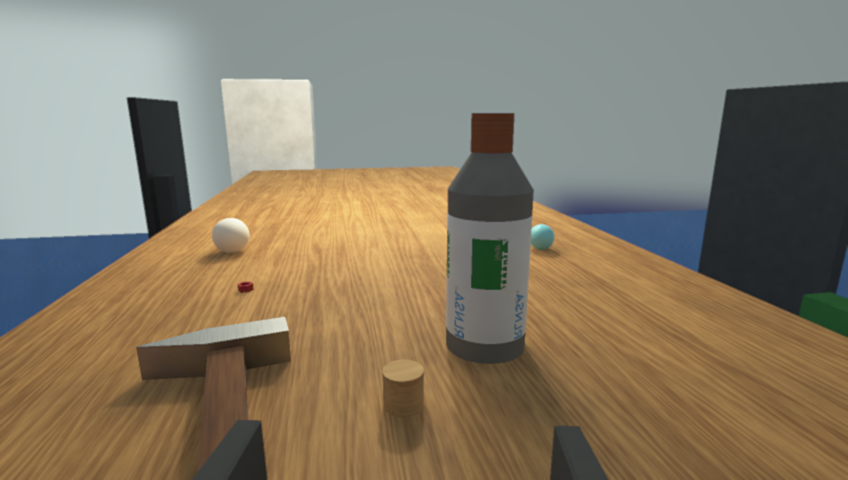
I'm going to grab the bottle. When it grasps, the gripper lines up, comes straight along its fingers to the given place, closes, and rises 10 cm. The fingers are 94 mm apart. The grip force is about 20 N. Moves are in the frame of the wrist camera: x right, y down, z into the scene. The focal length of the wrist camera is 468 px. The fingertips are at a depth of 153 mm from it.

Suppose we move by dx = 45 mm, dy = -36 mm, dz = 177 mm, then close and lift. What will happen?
It's held firmly, and lifts cleanly.

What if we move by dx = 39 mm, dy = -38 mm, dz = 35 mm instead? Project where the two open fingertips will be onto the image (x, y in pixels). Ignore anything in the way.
(391, 319) and (626, 321)

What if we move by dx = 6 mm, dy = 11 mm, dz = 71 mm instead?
(327, 406) and (523, 409)

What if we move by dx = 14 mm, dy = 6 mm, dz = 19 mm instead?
(319, 442) and (574, 447)

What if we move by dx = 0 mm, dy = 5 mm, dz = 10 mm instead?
(274, 452) and (543, 457)

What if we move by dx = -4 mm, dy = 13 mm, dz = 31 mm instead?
(280, 447) and (519, 452)

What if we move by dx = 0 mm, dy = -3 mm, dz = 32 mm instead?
(292, 405) and (529, 409)

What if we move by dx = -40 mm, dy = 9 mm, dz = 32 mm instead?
(191, 436) and (426, 441)

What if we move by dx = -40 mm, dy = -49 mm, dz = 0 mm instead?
(144, 302) and (429, 305)
